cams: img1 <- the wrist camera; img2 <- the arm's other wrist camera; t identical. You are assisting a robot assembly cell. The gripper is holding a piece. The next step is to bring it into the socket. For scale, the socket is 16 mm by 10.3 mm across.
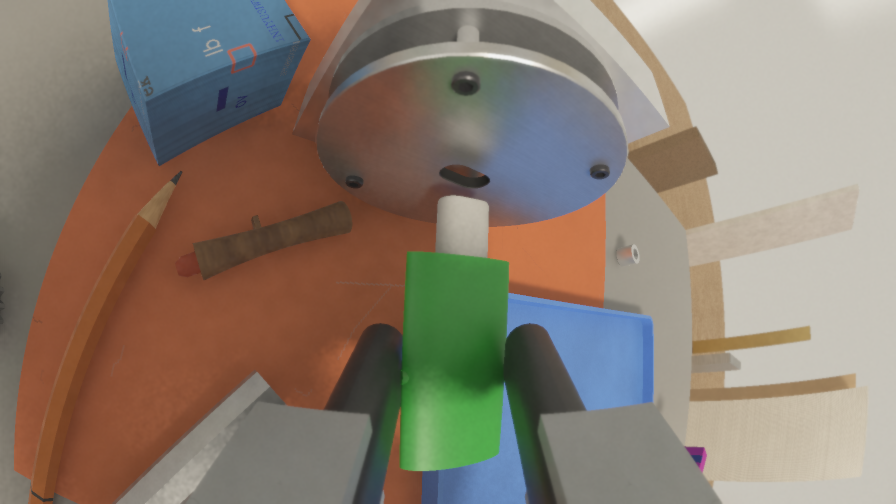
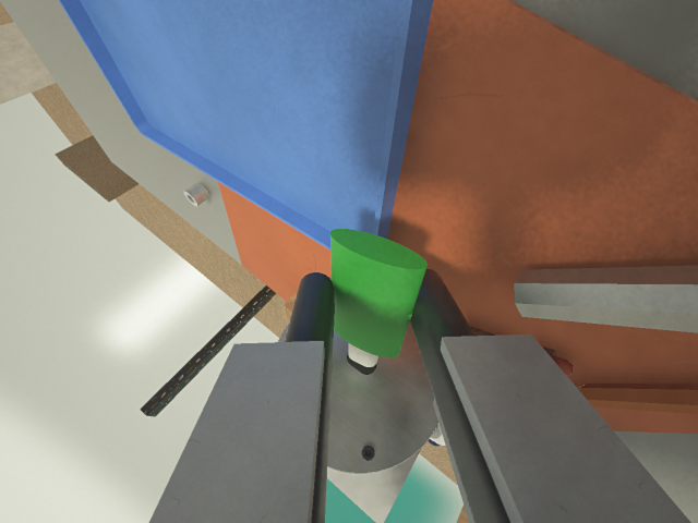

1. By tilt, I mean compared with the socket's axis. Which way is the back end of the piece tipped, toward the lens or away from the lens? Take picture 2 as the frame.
Away from the lens
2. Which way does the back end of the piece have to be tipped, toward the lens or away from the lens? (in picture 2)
Toward the lens
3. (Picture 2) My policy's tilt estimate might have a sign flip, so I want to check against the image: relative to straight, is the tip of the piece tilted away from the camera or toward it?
The tip is tilted toward the camera.
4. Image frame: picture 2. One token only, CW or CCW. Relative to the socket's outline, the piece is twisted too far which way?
CCW
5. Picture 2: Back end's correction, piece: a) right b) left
a
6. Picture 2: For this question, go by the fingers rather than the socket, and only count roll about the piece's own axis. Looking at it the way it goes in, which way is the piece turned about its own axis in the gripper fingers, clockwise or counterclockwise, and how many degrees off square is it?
28.1° clockwise
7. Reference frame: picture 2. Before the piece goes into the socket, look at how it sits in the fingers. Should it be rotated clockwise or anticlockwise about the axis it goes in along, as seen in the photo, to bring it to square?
It should be rotated anticlockwise.
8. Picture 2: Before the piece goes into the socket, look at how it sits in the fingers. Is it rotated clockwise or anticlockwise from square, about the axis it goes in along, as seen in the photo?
It's rotated clockwise from square.
